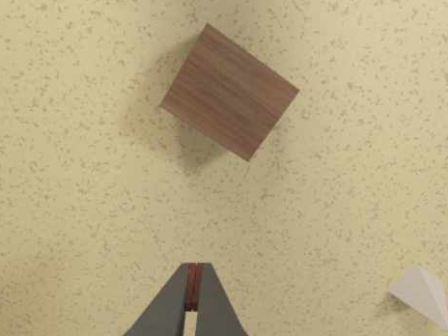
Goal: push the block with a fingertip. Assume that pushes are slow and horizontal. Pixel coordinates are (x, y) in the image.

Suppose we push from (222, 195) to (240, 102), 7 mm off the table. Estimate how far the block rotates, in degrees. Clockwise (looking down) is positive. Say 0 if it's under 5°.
-29
